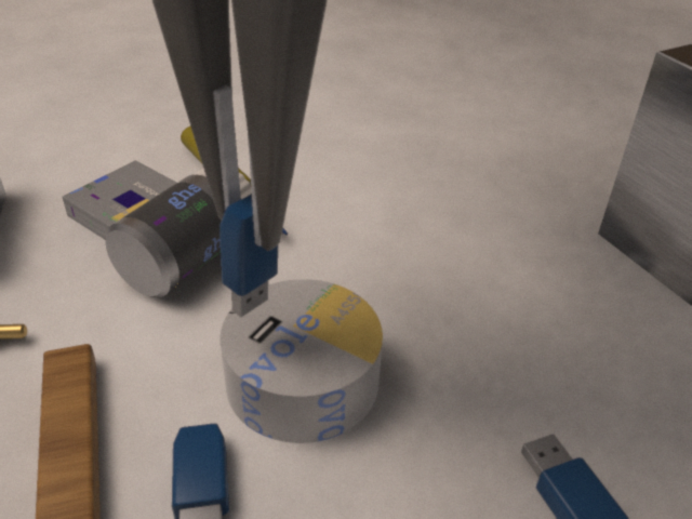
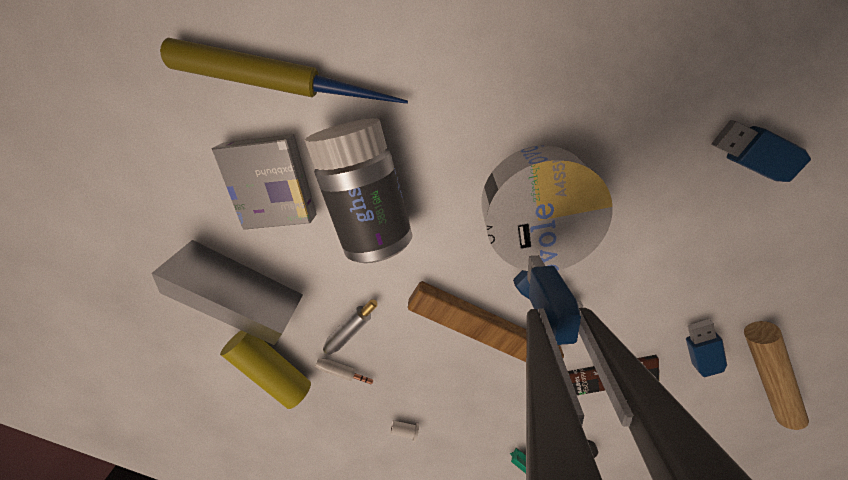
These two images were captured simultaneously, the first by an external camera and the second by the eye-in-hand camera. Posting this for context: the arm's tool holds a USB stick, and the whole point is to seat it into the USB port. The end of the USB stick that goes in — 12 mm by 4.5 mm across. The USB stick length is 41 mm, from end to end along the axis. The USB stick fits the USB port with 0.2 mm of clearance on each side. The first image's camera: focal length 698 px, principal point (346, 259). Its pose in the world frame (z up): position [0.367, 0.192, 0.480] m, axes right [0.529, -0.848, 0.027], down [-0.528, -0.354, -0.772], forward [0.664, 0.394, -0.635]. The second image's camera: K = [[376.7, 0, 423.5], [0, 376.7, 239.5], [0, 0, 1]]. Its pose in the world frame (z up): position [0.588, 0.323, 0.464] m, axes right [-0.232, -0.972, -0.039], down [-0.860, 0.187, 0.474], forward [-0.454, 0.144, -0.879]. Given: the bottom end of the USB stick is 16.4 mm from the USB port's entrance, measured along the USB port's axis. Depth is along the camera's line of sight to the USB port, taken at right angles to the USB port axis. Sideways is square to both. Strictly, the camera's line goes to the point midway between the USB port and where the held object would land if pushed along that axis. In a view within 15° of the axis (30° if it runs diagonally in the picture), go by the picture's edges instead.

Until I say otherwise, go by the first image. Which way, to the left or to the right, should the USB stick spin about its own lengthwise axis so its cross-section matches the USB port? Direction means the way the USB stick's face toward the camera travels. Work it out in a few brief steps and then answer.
Across its tip, its midline runs from (236, 314) to (263, 296)
Matched to the USB port, that would run from (238, 316) to (261, 294)
So it's rolled about 10° to the left
Answer: Right
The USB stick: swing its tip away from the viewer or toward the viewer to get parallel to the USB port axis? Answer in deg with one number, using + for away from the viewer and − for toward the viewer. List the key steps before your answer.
If it were straight, the USB stick would be seen about 47° from end-on
It's seen about 44° from end-on
Its back end leans 47 - 44 = 3° toward the viewer, so its tip points away from the viewer
Answer: -3
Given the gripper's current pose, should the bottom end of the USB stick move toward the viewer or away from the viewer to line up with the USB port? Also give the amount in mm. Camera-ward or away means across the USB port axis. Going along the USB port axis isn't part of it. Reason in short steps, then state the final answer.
The first image: tip at (250, 305), USB port at (265, 329)
The second image: tip at (533, 267), USB port at (524, 236)
Let g be the gap along the axis, d the offset away from the first image's camera, and s the offset to the right in the first image
s ≈ -4.5 mm
In the first image it looks 8.1 mm out along the axis: 0.71 g + 0.71 d + 0.01 s = 8.1
In the second image it looks 13.8 mm out along the axis: 0.5 g - 0.77 d - 0.4 s = 13.8
Solving: g = 16.4 mm, d = -4.9 mm
Answer: 4.9 mm away
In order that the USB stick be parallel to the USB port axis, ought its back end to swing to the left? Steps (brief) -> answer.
Tip at (250, 305)
30 mm back along its center line: (250, 234)
If it were straight, that would be at (244, 231)
The difference has a component of 5.8 px to the right
At about 3.41 px/mm, that's 5.8 / 3.41 = 1.7 mm
Its back end leans asin(1.7 / 30) = 3° that way, so its tip points to the left
Answer: Yes
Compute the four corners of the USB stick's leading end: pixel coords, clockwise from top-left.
(231, 310), (259, 292), (268, 299), (240, 318)
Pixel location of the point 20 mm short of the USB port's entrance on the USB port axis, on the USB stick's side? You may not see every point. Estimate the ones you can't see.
(262, 286)
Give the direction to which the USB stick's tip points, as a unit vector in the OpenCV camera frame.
[-0.09, 0.75, 0.66]
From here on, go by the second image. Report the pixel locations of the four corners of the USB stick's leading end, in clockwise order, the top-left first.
(528, 255), (539, 254), (537, 278), (527, 279)
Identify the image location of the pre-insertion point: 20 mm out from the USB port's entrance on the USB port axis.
(533, 258)
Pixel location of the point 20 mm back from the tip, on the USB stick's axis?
(548, 294)
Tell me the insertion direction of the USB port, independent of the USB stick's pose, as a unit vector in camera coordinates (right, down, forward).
[0.04, -0.47, 0.88]
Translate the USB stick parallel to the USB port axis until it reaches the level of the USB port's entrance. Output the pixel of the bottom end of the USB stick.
(525, 248)
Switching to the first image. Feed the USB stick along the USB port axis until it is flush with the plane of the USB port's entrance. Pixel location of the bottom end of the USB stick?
(253, 340)
